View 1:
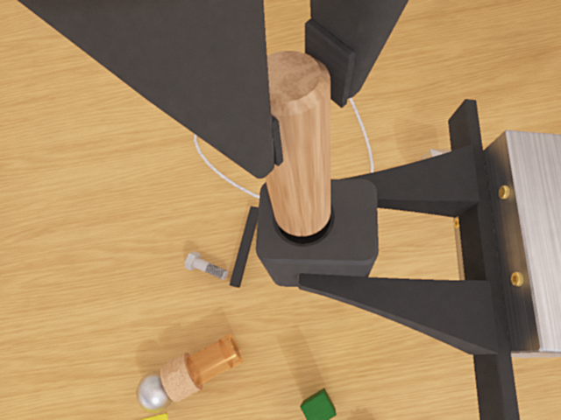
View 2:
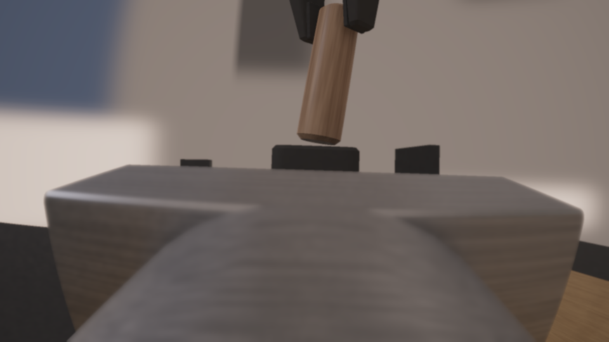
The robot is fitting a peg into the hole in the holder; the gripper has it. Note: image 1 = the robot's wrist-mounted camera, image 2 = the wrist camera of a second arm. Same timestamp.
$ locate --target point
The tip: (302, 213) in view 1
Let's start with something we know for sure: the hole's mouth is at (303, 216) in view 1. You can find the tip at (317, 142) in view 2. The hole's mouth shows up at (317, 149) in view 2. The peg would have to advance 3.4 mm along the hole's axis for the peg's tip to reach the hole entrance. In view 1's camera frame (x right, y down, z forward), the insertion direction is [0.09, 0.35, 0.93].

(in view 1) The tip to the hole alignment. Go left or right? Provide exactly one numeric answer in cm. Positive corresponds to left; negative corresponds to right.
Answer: 0.00
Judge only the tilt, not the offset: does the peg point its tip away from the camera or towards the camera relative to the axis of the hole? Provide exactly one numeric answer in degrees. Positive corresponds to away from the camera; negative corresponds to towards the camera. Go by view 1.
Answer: -7.8
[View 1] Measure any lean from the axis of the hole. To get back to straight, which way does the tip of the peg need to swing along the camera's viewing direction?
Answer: Away from the camera
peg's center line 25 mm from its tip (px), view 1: (297, 174)
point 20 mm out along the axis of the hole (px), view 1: (299, 195)
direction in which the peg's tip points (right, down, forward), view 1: [0.09, 0.48, 0.88]
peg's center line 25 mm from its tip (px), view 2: (327, 87)
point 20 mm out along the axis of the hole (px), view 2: (319, 104)
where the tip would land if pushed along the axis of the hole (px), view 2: (317, 149)
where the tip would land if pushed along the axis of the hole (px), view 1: (303, 216)
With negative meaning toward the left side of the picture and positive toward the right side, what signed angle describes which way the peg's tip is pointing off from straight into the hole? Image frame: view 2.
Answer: -7.8°
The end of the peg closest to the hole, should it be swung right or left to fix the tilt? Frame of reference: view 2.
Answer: It should be swung right.
